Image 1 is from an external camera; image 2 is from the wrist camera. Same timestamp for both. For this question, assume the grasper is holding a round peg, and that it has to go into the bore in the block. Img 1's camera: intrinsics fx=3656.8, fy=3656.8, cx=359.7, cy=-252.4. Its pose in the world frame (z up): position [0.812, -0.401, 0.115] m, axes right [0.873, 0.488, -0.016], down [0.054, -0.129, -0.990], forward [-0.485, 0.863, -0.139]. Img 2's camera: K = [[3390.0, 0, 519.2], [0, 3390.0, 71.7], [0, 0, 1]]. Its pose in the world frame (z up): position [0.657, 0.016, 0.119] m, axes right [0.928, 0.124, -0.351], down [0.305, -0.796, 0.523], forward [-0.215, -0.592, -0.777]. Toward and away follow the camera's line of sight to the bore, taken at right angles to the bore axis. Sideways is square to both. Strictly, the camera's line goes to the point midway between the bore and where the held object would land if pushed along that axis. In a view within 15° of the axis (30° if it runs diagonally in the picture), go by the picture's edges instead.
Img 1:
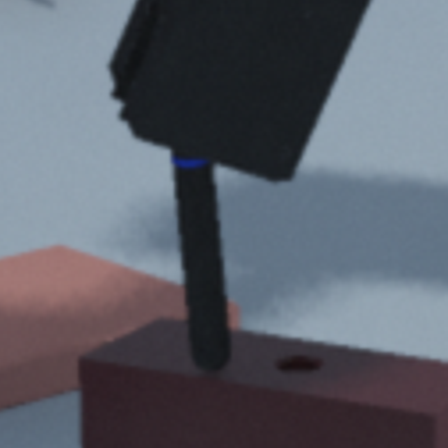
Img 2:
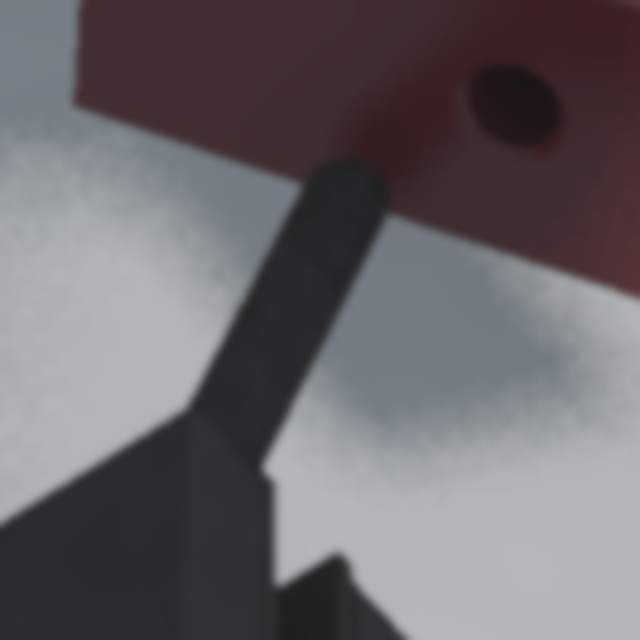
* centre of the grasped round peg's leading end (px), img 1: (212, 369)
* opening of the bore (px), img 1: (298, 364)
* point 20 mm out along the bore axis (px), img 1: (294, 179)
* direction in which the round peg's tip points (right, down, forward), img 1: [0.07, 0.94, 0.33]
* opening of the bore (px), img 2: (510, 111)
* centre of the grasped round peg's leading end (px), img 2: (360, 171)
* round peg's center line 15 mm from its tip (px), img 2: (241, 403)
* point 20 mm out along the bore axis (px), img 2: (341, 365)
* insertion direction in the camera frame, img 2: [0.35, -0.52, 0.78]
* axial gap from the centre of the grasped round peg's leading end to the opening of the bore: 0.2 mm
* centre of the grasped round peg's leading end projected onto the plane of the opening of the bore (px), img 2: (362, 168)
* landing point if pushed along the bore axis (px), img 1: (212, 371)
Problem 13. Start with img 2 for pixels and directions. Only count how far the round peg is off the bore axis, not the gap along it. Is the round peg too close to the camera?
No.
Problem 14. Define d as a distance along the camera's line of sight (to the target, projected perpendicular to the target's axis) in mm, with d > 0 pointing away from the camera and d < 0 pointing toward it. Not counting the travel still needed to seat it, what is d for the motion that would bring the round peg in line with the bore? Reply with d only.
-8.1
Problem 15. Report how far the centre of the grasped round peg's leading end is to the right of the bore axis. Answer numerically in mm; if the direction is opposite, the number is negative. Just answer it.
-4.2
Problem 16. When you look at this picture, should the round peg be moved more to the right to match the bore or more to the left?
right
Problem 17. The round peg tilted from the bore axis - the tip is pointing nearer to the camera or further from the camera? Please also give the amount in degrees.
nearer, 10°
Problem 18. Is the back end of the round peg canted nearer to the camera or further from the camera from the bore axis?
further
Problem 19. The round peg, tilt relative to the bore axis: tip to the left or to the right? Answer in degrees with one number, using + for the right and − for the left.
-6
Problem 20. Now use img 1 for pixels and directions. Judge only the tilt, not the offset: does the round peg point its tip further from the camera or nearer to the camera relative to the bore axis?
further
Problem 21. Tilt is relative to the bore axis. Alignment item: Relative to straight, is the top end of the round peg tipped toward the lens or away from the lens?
The top end is tipped 11° toward the lens.
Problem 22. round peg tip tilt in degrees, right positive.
4
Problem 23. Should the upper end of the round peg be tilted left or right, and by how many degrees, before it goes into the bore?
Right, 4 degrees
